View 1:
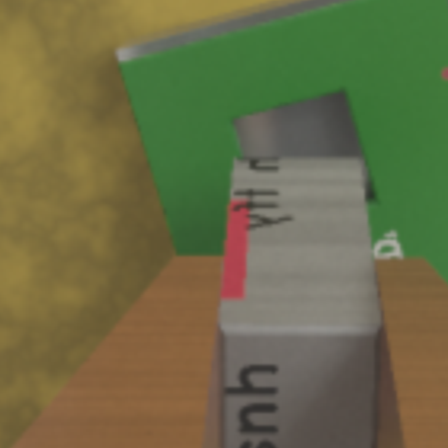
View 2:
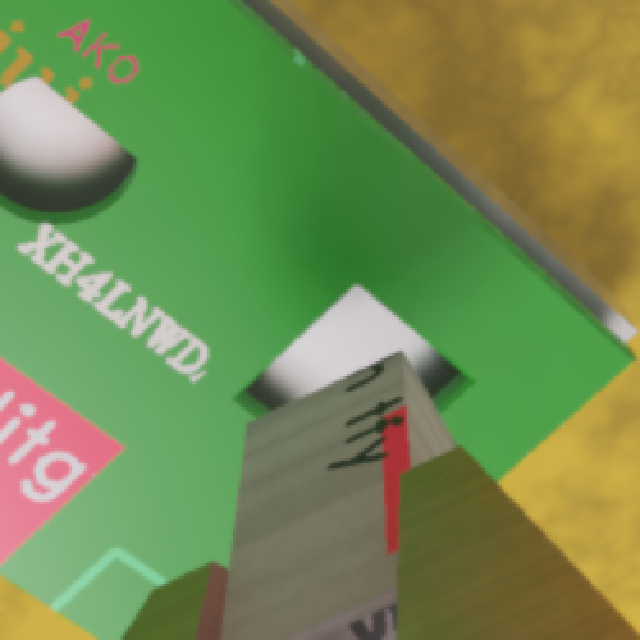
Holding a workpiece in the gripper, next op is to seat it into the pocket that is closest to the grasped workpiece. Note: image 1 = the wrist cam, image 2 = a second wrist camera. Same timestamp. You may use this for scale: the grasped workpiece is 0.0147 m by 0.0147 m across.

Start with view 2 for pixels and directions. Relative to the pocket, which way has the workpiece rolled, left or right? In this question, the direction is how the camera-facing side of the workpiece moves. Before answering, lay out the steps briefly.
Across its tip, its midline runs from (294, 484) to (435, 418)
Matched to the pocket, that would run from (308, 501) to (422, 401)
So it's rolled about 17° right
Final answer: Right
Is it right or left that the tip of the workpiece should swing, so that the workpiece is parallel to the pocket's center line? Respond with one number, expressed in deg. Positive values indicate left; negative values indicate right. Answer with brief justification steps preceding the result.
Tip at (364, 451)
20 mm back along its center line: (367, 598)
If it were straight, that would be at (407, 619)
The difference has a component of 33.4 px left
At about 13.77 px/mm, that's 33.4 / 13.77 = 2.4 mm
Its back end leans asin(2.4 / 20) = 7° that way, so its tip points right
Final answer: 7
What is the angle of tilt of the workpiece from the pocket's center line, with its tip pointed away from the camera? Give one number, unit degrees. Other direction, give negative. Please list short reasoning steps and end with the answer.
If it were straight, the workpiece would be seen about 38° from end-on
It's seen about 31° from end-on
Its back end leans 38 - 31 = 7° toward the camera, so its tip points away from the camera
Final answer: 7
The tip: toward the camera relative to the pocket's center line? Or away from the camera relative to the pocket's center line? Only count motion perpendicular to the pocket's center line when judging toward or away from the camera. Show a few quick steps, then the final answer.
View 2: tip at (364, 451), pocket at (355, 389)
View 1: tip at (296, 212), pocket at (302, 162)
Let g be the gap along the axis, d the offset away from view 2's camera, and s the offset to the right in view 2
s ≈ -0.6 mm
In view 2 it looks 5.2 mm out along the axis: 0.58 g + 0.81 d = 5.2
In view 1 it looks 5.8 mm out along the axis: 0.33 g - 0.94 d - 0.08 s = 5.8
Solving: g = 11.8 mm, d = -2.0 mm
Final answer: Toward
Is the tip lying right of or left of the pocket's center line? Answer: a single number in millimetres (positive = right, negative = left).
-0.6
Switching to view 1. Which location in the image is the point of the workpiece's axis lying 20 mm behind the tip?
(298, 315)
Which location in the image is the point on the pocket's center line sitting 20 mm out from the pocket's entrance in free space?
(290, 221)
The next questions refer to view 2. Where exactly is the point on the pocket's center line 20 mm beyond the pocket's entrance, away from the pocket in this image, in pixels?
(393, 532)
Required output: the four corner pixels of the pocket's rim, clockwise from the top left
(238, 398), (357, 287), (470, 380), (353, 486)
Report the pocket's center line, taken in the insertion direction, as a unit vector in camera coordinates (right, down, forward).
[-0.15, -0.36, 0.92]
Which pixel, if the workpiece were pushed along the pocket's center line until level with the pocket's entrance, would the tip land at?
(344, 373)
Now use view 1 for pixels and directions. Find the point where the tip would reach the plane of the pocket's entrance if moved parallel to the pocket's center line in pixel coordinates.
(303, 178)
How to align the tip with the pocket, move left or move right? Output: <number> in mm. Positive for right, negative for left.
-0.5
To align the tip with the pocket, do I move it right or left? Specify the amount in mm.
Left, 0.5 mm
